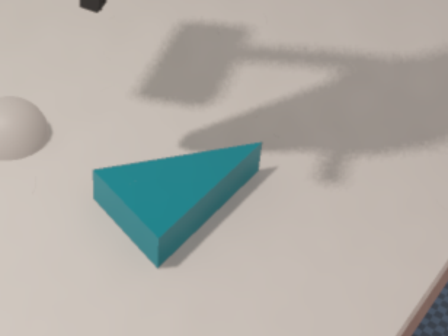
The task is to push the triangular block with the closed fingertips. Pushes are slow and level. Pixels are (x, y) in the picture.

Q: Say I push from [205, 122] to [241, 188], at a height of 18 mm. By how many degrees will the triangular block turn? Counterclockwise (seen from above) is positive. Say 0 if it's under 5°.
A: -35
